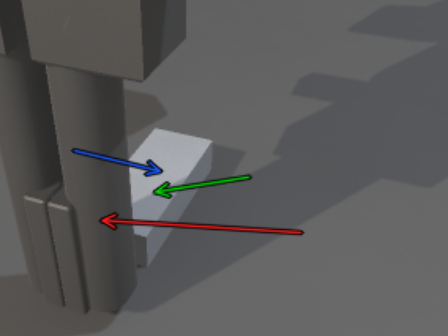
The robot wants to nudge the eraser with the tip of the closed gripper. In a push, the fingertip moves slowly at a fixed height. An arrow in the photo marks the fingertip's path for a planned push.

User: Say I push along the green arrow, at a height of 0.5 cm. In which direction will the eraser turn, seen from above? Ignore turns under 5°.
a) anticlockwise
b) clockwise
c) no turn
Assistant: a
